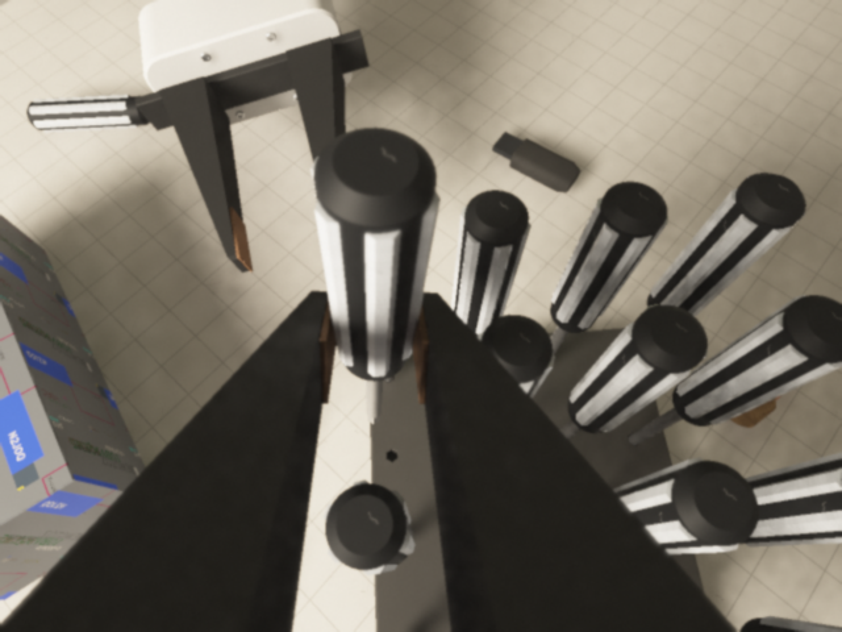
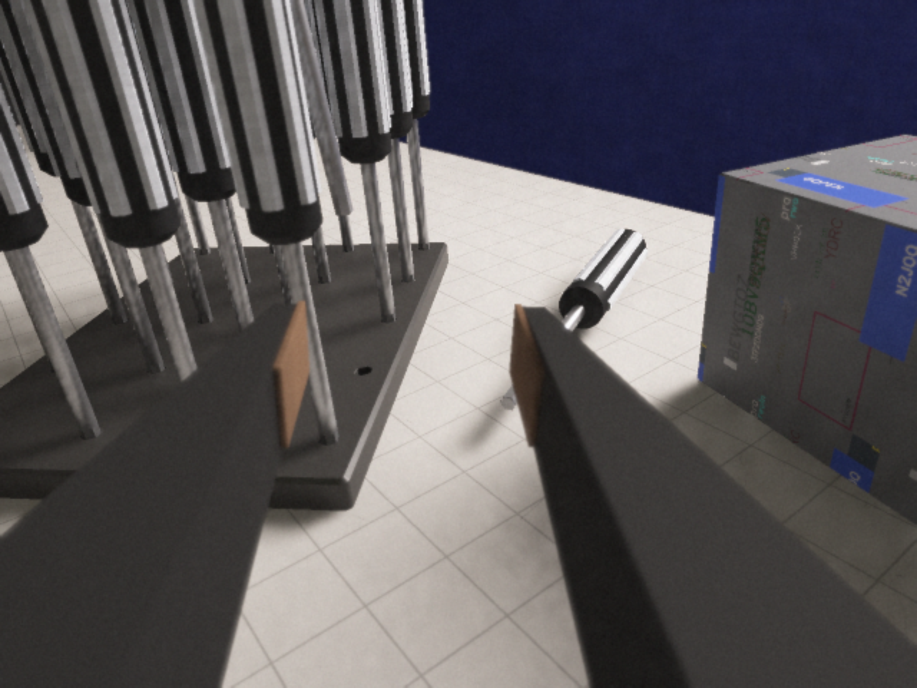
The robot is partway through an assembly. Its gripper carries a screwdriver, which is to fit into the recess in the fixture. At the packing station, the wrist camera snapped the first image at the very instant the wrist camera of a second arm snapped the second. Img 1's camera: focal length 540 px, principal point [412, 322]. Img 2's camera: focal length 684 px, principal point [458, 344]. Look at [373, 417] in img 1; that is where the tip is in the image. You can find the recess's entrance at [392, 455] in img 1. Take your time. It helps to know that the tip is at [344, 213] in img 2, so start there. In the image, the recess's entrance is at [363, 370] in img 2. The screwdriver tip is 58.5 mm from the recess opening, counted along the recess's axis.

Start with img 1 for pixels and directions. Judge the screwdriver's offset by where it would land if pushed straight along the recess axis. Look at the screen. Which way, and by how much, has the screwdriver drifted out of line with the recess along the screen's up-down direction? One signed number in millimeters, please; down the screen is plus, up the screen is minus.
-4.3 mm
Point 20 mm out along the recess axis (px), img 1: [389, 447]
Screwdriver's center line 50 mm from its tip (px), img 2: [301, 37]

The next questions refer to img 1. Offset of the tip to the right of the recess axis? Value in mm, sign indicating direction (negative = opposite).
-4.0

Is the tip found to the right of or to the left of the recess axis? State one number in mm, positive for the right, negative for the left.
-4.0
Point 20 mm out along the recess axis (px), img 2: [355, 319]
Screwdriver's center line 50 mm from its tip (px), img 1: [374, 376]
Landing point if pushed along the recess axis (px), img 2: [370, 377]
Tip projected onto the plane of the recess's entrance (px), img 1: [384, 446]

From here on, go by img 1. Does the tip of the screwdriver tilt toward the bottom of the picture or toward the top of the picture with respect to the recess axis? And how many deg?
Down, 0.3°
